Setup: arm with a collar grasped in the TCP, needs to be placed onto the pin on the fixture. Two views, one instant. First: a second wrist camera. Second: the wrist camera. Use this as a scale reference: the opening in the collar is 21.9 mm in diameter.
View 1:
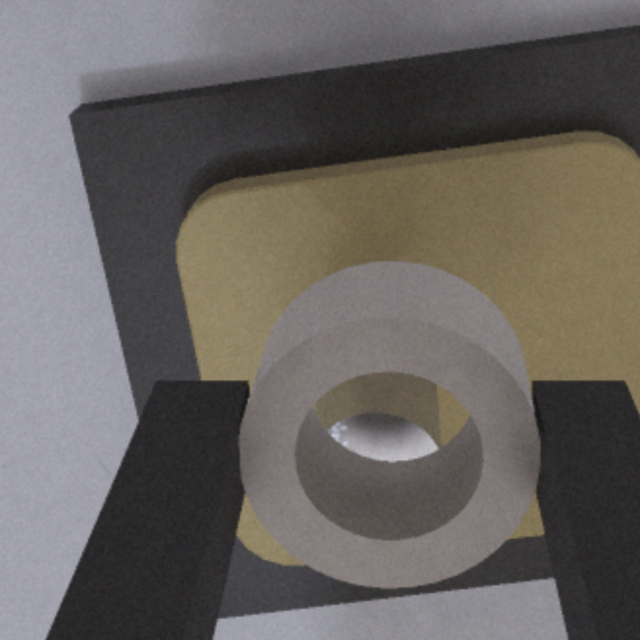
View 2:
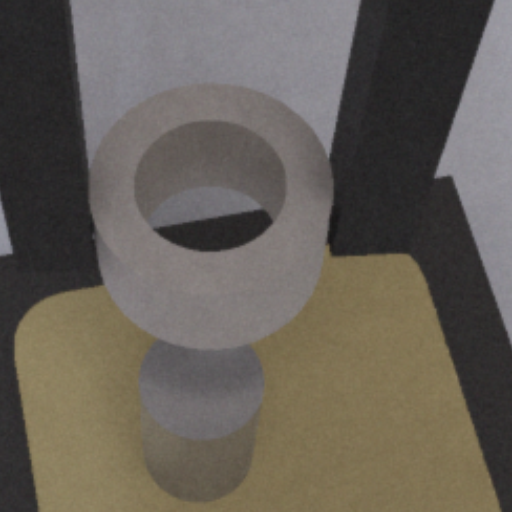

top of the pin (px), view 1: (375, 474)
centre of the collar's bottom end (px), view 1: (392, 386)
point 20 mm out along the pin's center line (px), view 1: (373, 552)
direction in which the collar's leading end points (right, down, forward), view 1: [0.02, -0.31, 0.95]
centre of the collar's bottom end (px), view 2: (210, 247)
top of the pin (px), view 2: (201, 380)
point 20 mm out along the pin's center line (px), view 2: (204, 327)
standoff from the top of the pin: 9.6 mm
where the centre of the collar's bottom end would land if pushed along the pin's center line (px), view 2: (208, 274)
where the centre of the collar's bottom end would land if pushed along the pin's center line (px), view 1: (392, 356)
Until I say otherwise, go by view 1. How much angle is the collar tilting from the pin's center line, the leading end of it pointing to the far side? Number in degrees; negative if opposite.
0
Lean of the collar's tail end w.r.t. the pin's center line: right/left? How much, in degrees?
1 degree left
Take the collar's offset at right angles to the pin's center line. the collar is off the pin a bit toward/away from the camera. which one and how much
toward, 18.4 mm
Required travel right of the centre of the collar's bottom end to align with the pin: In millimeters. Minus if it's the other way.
-2.2
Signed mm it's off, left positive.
-2.2 mm
